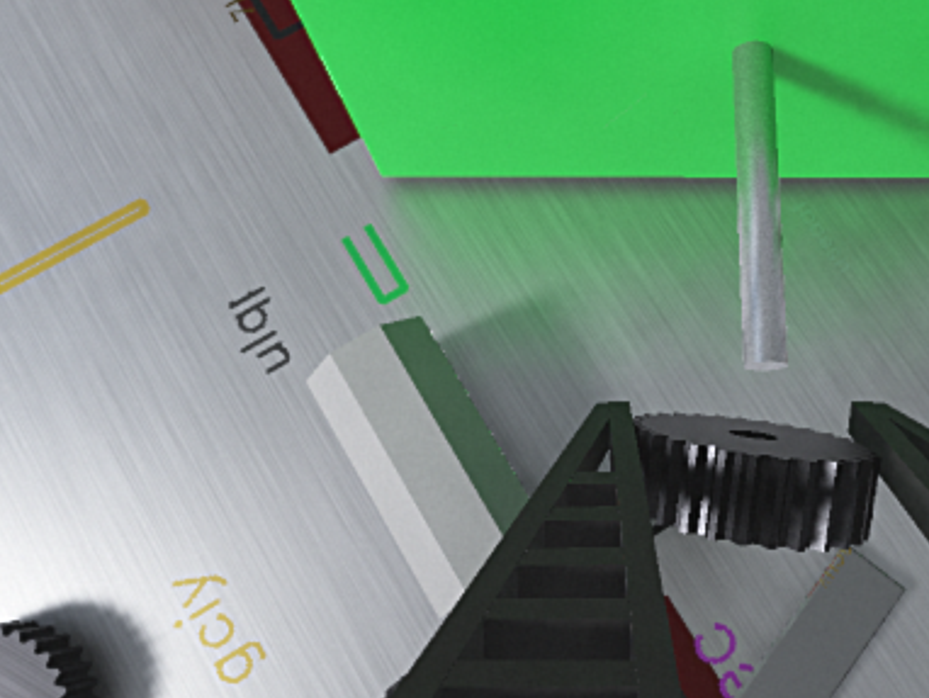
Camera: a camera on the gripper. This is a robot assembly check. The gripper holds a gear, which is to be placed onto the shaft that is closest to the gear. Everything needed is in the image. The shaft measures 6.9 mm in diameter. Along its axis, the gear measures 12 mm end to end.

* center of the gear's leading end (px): (753, 434)
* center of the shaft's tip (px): (765, 366)
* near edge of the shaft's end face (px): (765, 361)
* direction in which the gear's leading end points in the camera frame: [0.11, -0.99, -0.11]
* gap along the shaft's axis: 12 mm
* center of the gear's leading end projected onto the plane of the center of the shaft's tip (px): (750, 354)
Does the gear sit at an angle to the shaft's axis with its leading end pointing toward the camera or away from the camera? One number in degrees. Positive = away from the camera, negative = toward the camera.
-15
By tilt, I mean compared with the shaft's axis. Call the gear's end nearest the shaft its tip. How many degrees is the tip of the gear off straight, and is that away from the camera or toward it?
15°, toward the camera
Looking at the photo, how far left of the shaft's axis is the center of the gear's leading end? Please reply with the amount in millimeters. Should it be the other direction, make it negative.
+2
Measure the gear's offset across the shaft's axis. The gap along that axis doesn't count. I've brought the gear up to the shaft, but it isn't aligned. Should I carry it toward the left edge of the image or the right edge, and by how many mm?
The right edge, 2 mm
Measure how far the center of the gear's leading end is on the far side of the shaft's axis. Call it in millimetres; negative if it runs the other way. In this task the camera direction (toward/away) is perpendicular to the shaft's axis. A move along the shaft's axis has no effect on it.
-10
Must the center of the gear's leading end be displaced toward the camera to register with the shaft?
no
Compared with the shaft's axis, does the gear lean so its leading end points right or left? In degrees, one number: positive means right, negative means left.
+10
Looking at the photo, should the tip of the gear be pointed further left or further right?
It should be pointed further left.
